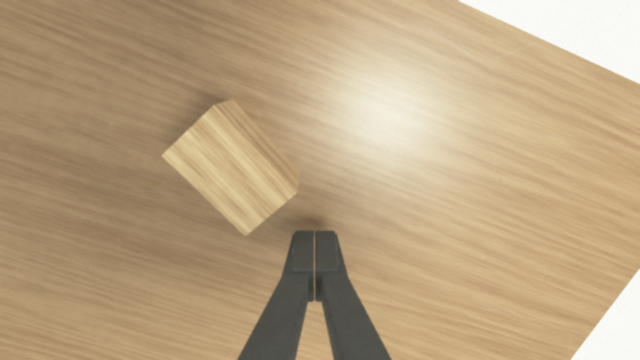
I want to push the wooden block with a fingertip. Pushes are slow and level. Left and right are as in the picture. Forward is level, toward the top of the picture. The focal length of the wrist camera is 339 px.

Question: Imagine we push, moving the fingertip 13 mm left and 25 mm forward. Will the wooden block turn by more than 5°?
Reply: Yes.
